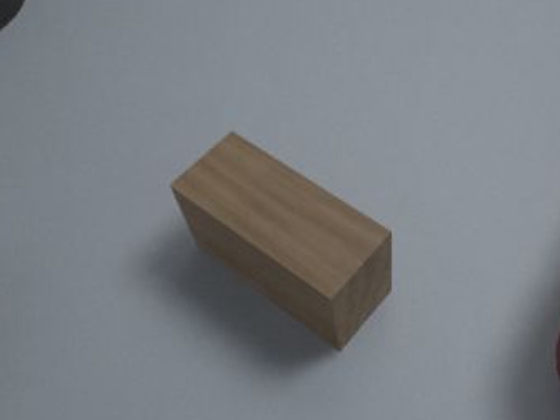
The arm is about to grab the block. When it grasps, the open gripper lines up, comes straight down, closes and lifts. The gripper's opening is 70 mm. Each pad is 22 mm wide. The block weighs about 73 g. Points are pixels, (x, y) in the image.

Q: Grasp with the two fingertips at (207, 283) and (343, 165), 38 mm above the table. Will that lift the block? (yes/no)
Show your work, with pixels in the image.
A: Way in: clear.
The fingers overlap it by 6 mm from their tips.
Width at the pads: 34 mm
Once gripped, the pads press on it head-on.
Weight: about 73 g
Center of mass: (284, 239), 1 mm horizontally from the middle of where it's gripped
The pads can hold that.
Answer: yes
